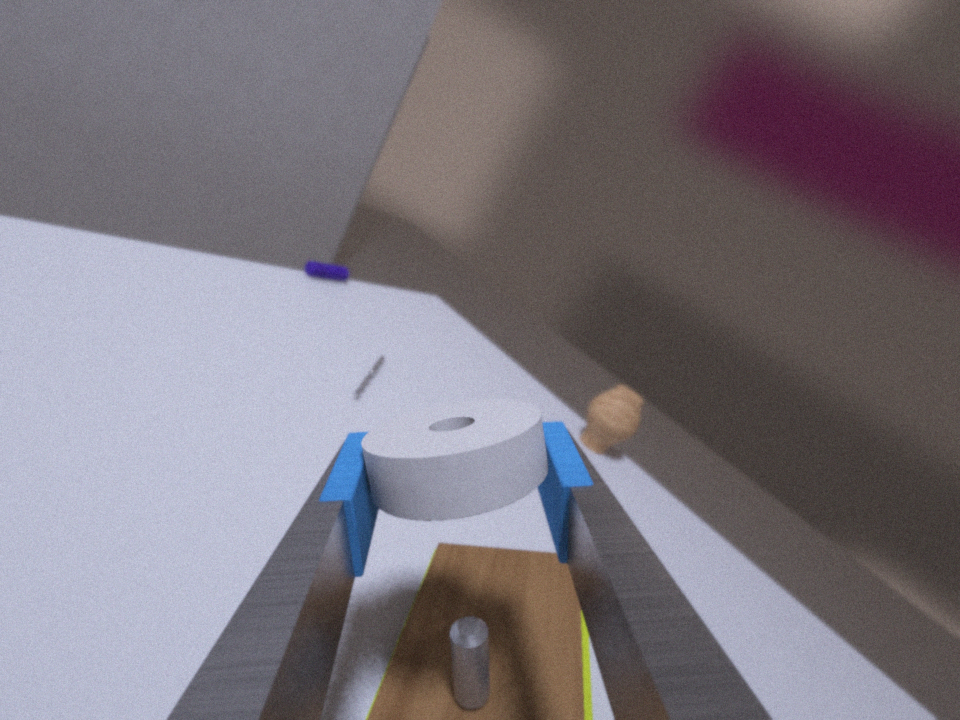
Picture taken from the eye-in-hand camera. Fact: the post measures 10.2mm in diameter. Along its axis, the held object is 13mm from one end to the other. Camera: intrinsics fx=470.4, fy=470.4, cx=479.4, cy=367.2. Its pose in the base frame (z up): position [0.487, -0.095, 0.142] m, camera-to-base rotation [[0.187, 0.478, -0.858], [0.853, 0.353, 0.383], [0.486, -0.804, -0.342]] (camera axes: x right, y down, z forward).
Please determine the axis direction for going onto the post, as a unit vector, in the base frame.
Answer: [0.21, 0.48, -0.85]
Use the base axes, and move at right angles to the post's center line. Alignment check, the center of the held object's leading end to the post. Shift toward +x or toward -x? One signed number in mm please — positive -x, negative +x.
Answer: 2.6
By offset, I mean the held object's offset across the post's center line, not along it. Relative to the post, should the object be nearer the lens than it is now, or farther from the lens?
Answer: Farther
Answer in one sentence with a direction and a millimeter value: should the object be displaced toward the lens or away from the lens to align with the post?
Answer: It should be displaced 2.7 mm away from the lens.
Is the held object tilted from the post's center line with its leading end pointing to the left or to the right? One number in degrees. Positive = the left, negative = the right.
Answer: -6
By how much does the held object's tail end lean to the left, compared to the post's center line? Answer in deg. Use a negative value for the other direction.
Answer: 6
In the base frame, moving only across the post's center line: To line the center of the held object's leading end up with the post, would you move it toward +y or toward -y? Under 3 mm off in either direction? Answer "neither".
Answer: neither
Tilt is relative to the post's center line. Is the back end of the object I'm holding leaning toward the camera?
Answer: No.
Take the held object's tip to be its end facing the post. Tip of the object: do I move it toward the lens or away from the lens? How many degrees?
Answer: Away from the lens, 8°
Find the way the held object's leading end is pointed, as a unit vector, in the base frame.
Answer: [0.35, 0.54, -0.77]
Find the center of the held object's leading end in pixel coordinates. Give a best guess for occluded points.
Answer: (460, 477)
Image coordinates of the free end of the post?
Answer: (468, 625)
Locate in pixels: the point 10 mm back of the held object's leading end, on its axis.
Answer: (453, 436)
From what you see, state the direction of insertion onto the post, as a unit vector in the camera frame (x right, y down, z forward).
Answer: [0.04, 0.96, 0.29]
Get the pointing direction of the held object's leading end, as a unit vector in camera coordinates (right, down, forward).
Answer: [0.15, 0.97, 0.17]
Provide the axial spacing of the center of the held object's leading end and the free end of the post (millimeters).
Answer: 46.4 mm
